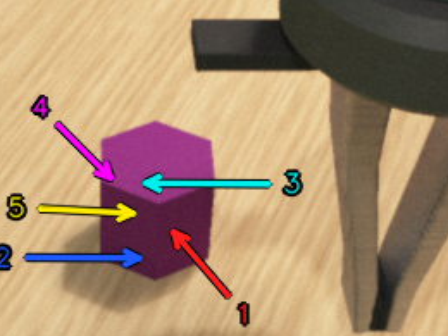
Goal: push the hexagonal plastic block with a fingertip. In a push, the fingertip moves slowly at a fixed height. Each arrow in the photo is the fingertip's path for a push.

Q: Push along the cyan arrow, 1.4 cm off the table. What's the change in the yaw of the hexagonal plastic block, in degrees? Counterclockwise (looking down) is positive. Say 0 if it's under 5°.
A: 37
